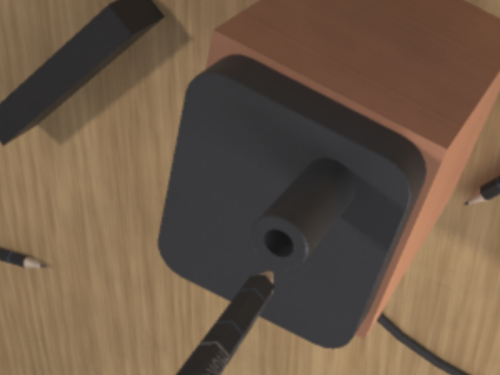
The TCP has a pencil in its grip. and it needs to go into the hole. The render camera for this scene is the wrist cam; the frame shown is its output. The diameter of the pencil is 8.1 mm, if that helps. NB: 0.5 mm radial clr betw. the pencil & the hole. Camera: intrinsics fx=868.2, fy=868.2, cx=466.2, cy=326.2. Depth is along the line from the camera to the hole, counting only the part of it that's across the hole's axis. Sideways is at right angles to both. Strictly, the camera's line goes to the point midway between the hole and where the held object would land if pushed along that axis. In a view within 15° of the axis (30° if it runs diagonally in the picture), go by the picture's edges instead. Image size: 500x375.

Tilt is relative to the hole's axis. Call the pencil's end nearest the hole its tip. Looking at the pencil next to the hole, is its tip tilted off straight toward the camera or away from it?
Its tip is tilted off away from the camera.

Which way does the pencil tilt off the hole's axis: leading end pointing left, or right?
left

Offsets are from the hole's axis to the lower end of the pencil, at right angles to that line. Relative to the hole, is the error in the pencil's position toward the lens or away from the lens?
Away from the lens

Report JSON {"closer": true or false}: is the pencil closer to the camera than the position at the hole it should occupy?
{"closer": false}
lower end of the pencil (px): (271, 271)
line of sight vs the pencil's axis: 25.2°
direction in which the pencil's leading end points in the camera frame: [0.04, -0.41, 0.91]
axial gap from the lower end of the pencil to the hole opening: 6.5 mm
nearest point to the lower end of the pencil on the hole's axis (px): (268, 255)
